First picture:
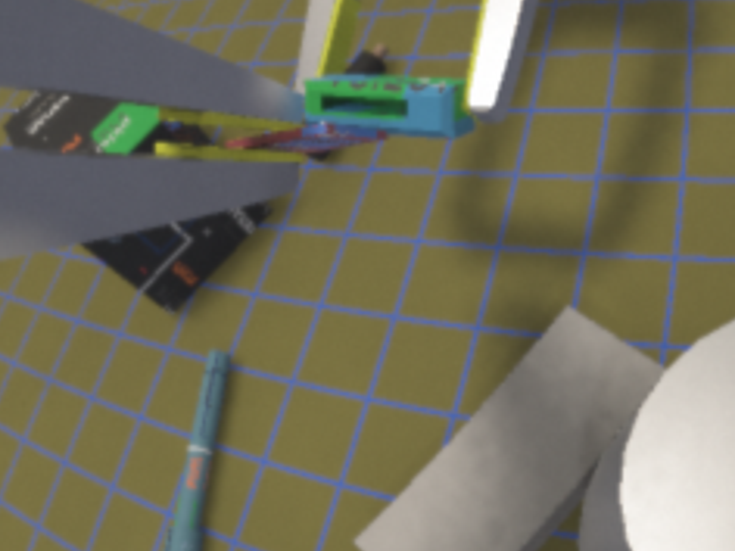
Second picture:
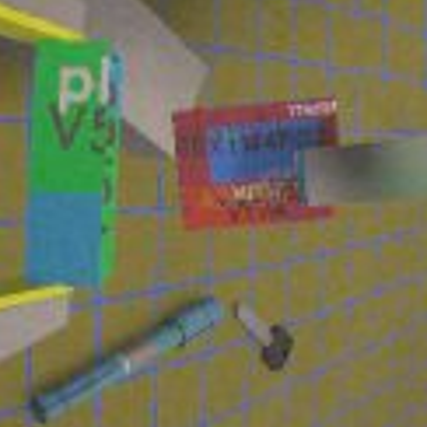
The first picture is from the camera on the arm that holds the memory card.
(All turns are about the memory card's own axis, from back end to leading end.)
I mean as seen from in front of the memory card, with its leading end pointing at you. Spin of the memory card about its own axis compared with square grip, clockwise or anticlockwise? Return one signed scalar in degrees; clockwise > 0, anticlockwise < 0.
+13
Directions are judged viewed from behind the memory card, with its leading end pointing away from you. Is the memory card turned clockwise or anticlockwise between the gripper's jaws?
anticlockwise
